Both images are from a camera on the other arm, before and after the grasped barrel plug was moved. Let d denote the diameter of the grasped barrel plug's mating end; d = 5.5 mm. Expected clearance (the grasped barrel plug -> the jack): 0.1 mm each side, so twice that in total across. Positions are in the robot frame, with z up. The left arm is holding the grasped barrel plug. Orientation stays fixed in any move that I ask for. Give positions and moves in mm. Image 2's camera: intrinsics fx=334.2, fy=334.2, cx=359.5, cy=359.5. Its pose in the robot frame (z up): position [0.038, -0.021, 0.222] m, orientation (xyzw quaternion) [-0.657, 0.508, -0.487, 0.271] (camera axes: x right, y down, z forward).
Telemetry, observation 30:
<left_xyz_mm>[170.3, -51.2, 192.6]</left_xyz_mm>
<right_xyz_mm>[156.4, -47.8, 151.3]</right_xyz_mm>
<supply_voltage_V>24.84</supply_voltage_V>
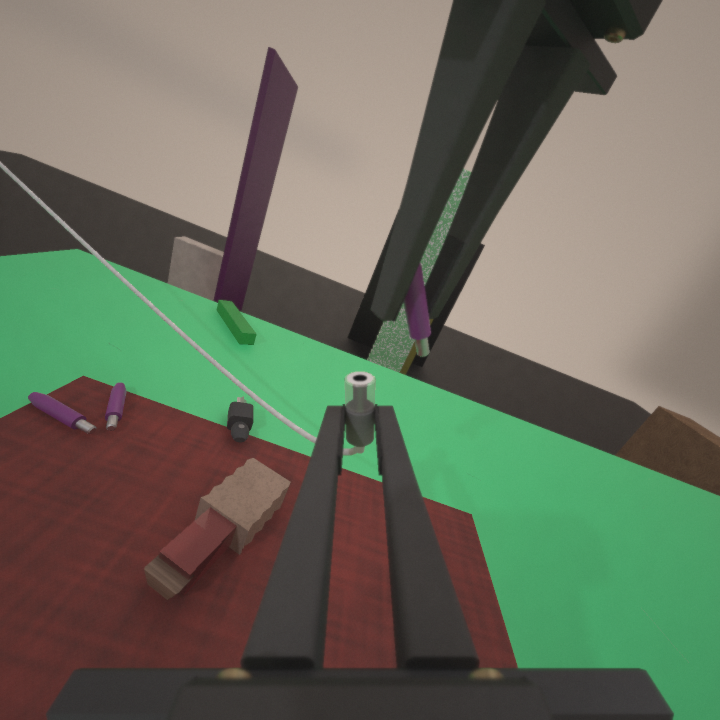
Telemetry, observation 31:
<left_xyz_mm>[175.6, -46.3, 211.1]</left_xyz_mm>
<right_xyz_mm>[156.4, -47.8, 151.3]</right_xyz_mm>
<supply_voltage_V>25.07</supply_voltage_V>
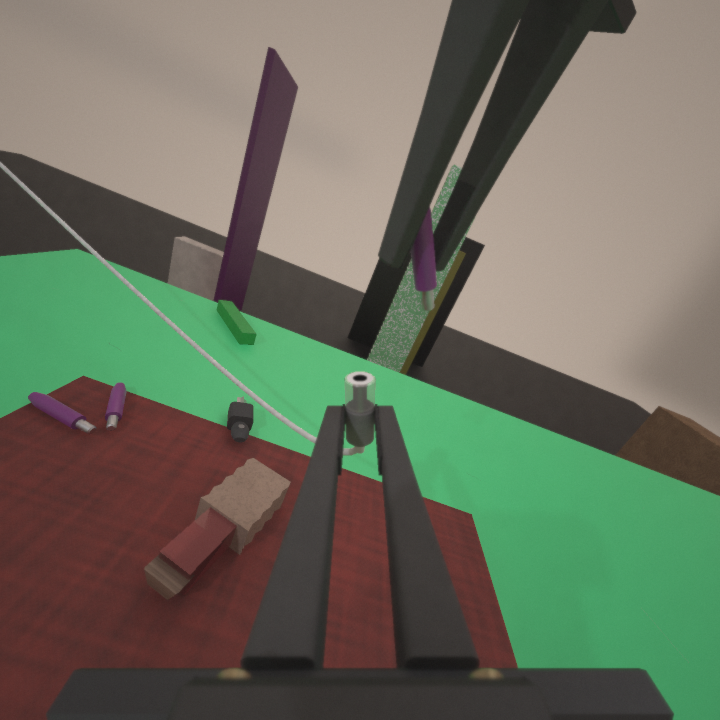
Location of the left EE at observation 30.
[170.3, -51.2, 192.6]
